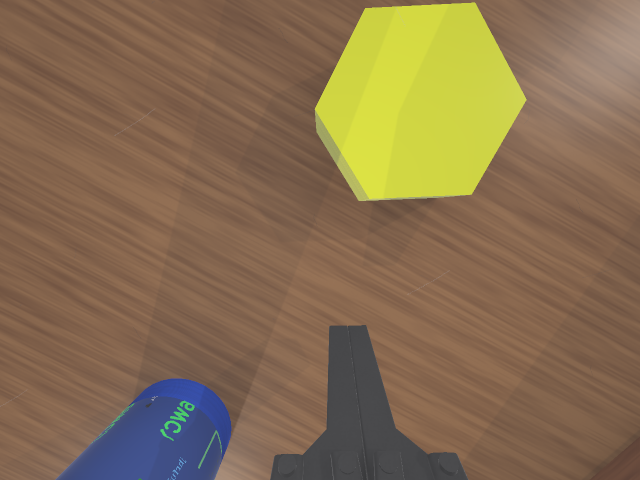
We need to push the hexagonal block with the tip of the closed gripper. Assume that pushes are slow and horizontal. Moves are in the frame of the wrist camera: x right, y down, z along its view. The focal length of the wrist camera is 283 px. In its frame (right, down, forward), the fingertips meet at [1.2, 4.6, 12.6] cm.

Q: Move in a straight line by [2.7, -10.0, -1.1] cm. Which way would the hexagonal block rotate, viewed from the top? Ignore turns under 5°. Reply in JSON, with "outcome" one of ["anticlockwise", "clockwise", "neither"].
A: {"outcome": "neither"}

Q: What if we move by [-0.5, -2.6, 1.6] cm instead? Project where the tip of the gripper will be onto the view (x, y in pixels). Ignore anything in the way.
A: [333, 279]

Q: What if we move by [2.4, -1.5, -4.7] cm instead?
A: [449, 350]

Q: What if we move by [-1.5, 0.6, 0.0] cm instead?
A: [314, 356]
